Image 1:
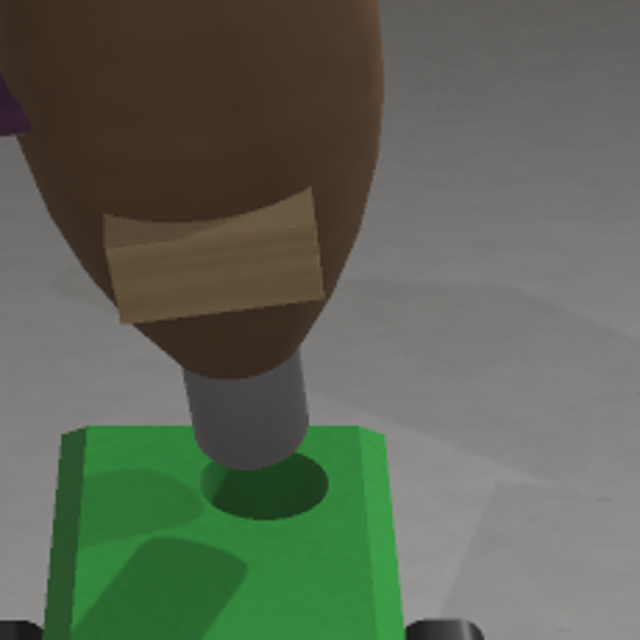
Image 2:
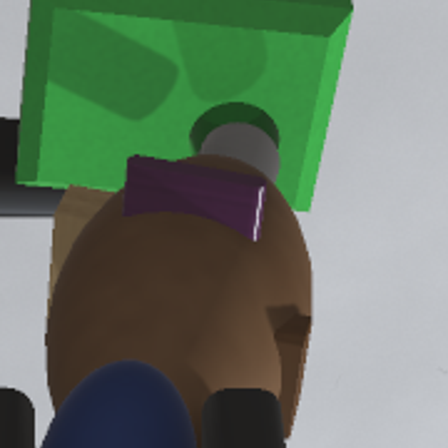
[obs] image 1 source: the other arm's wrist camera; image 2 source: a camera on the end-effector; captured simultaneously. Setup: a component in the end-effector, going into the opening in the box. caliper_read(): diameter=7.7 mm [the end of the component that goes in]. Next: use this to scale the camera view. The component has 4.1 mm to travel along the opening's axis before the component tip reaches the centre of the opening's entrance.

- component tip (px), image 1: (251, 429)
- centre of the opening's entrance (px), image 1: (264, 482)
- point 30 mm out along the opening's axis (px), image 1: (268, 61)
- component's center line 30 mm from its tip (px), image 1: (192, 57)
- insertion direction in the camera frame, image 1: [-0.01, 0.76, 0.65]
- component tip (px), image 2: (240, 158)
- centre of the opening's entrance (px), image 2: (234, 141)
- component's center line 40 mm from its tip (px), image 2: (158, 378)
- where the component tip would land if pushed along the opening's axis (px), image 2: (238, 134)
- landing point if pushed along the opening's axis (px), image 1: (251, 480)
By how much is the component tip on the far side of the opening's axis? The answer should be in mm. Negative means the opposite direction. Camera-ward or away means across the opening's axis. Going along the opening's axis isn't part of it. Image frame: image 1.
0.3
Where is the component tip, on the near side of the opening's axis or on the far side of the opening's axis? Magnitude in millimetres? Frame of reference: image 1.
far side, 0.3 mm
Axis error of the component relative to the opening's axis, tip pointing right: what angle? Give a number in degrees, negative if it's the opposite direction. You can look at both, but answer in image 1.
6.6
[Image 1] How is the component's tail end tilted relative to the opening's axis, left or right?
left
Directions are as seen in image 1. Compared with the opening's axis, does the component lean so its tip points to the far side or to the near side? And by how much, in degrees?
far side, 13.2°
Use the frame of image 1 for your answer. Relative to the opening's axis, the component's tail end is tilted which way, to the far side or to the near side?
near side
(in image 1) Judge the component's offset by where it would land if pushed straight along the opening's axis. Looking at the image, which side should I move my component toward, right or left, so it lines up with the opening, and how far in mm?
Right, 0.8 mm
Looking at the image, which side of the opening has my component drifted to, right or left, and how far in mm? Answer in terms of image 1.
Left, 0.8 mm
